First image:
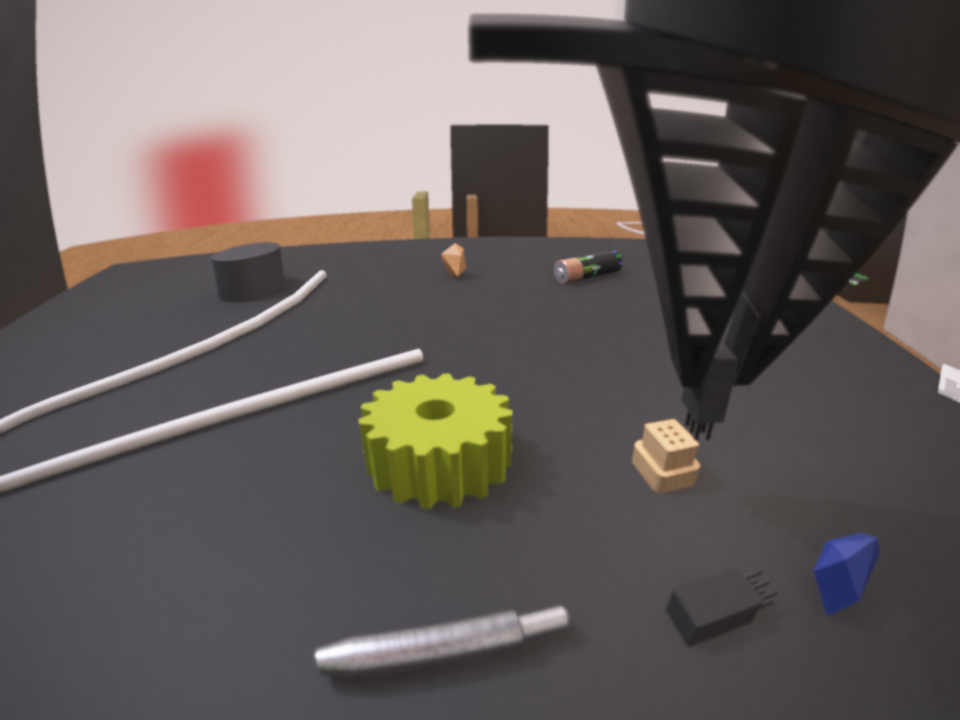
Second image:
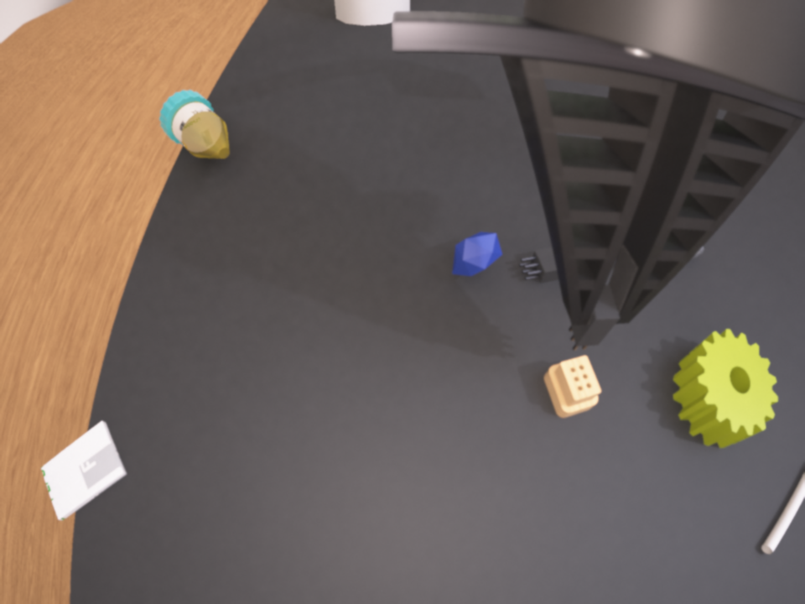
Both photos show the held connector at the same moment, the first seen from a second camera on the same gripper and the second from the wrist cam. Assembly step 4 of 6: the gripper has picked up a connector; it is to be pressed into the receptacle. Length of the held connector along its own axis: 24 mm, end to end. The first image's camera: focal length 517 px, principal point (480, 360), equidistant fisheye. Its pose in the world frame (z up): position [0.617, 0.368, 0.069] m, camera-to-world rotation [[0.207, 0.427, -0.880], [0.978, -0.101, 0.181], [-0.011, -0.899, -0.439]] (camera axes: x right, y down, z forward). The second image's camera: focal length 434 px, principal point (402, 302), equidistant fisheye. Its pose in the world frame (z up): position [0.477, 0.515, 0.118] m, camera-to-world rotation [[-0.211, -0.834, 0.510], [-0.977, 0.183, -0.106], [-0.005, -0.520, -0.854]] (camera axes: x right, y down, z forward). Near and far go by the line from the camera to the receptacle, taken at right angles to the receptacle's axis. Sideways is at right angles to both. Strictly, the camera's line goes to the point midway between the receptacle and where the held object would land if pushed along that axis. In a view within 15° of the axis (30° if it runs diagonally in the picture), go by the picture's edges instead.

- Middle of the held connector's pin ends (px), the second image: (576, 338)
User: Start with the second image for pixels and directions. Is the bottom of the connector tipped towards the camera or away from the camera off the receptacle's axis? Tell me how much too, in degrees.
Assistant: 1 degree away
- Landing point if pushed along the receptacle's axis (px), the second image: (569, 349)
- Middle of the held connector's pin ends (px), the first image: (696, 432)
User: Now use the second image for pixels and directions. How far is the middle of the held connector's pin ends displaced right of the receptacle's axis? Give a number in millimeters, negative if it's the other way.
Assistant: -9.6
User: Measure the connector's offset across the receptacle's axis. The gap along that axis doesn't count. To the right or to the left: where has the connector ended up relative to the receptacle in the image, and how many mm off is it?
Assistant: To the left, 9.6 mm
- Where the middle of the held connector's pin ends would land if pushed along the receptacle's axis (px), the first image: (691, 456)
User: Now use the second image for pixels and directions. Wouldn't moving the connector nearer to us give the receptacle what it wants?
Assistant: Yes
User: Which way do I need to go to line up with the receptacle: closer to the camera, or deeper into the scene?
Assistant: Closer to the camera.
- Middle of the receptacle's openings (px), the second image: (580, 377)
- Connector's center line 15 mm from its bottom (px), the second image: (592, 317)
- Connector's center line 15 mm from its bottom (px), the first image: (708, 382)
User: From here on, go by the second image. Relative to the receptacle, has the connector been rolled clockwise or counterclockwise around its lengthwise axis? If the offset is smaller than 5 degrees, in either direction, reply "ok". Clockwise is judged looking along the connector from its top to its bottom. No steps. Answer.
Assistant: Clockwise
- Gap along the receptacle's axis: 8.0 mm
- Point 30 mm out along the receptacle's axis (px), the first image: (689, 340)
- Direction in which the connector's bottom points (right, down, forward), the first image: [0.00, 0.90, 0.44]
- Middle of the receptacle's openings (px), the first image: (671, 434)
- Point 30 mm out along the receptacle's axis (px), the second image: (616, 337)
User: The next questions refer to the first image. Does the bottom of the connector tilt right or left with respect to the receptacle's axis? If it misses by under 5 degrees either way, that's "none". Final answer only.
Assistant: none
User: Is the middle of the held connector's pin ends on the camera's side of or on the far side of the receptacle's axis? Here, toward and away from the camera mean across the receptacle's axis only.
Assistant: Camera's side
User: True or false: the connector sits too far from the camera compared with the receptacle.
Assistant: False
